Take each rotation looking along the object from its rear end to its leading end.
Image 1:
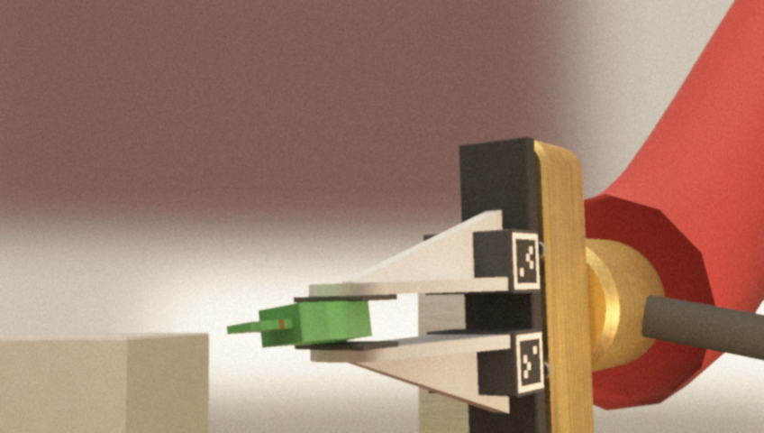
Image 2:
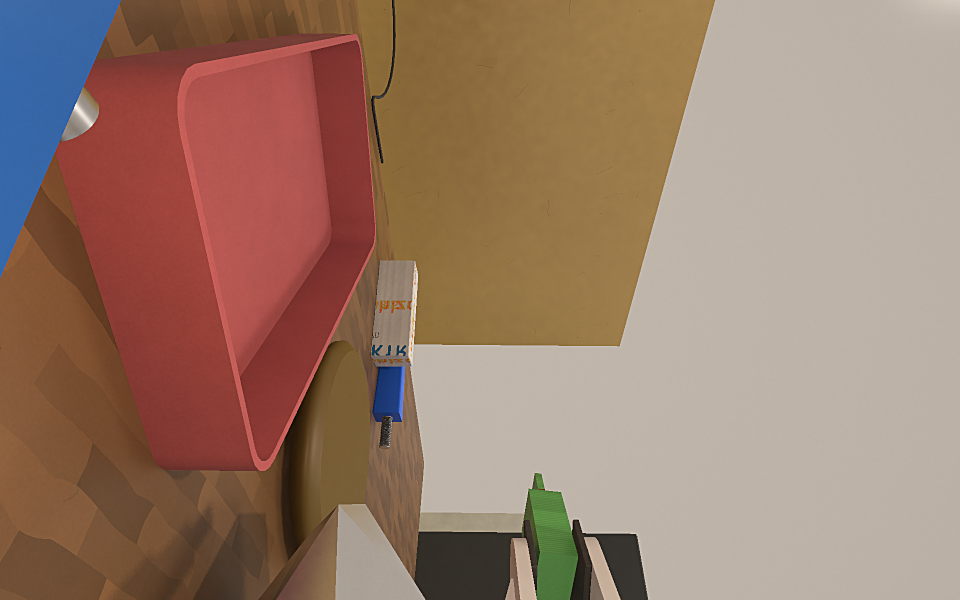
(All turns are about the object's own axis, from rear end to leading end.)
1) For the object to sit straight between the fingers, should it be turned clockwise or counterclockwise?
Counterclockwise
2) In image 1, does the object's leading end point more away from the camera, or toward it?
Toward
